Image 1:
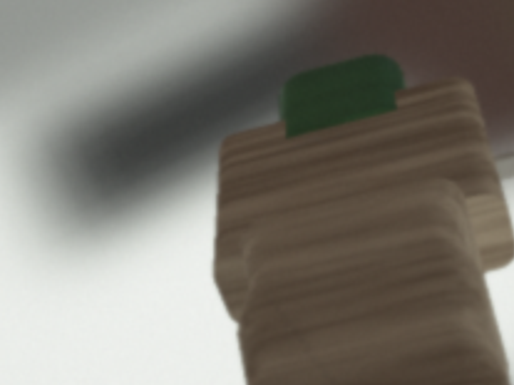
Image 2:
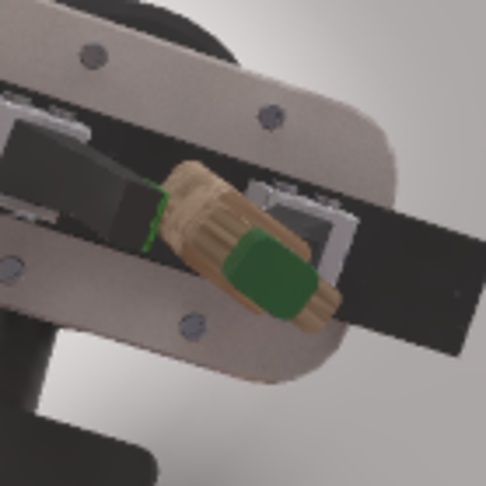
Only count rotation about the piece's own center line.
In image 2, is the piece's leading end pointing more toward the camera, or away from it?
Toward

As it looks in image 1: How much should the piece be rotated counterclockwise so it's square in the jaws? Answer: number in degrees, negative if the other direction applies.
-18

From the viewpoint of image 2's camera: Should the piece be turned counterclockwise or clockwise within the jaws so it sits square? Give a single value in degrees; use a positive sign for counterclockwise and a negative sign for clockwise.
18
